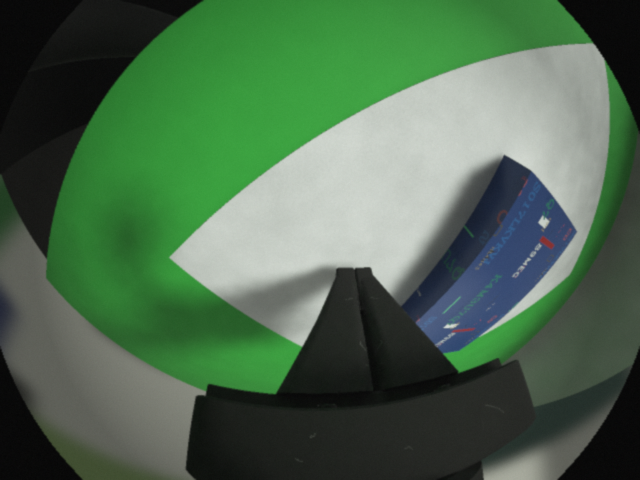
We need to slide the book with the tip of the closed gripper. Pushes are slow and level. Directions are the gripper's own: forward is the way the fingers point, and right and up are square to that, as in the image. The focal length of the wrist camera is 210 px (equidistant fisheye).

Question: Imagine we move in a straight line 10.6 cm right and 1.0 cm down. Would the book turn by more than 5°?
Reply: Yes

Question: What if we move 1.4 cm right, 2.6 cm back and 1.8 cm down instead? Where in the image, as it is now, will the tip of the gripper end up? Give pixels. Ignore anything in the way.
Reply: [380, 332]

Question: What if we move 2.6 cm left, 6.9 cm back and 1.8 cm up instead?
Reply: [291, 414]

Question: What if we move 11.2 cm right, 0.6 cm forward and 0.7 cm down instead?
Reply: [492, 266]
